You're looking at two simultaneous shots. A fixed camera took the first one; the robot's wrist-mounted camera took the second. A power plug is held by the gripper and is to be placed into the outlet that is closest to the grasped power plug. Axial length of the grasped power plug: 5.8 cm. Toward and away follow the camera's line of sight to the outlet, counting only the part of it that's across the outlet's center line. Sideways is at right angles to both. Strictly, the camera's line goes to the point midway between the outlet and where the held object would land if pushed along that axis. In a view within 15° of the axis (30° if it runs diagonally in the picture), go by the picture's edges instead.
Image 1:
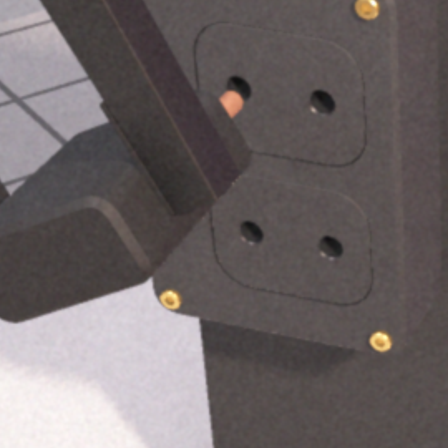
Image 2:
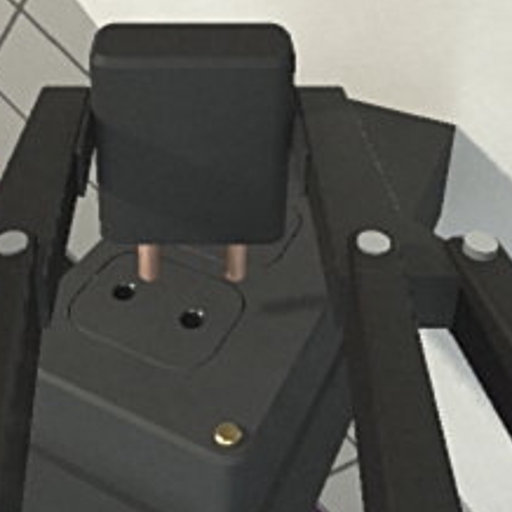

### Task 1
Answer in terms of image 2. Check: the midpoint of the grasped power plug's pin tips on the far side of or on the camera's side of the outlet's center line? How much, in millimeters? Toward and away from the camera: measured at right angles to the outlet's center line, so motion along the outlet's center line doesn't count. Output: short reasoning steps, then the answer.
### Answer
Image 2: tip at (192, 275), outlet at (157, 305)
Image 1: tip at (197, 112), outlet at (279, 96)
Let g be the gap along the axis, d the offset away from image 2's camera, and s the offset to the right in image 2
s ≈ 8.2 mm
In image 2 it looks 6.0 mm out along the axis: 0.72 g + 0.69 d - 0.02 s = 6.0
In image 1 it looks -9.8 mm across the axis (right is positive): 0.94 d - 0.35 s = -9.8
Solving: g = 15.6 mm, d = -7.4 mm
Final answer: Camera's side, 7.4 mm

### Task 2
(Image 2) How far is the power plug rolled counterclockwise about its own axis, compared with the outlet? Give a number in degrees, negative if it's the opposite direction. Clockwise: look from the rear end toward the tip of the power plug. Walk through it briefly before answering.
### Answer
Across its tip, its midline runs from (140, 275) to (244, 275)
Matched to the outlet, that would run from (148, 258) to (239, 293)
So it's rolled about 29° counterclockwise
Final answer: +29
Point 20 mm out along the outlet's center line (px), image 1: (238, 141)
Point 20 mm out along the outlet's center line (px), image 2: (155, 238)
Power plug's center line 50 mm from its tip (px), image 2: (192, 76)
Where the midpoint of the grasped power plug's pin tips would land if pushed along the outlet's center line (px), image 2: (192, 327)
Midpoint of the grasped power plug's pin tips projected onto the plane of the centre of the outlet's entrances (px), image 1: (231, 78)
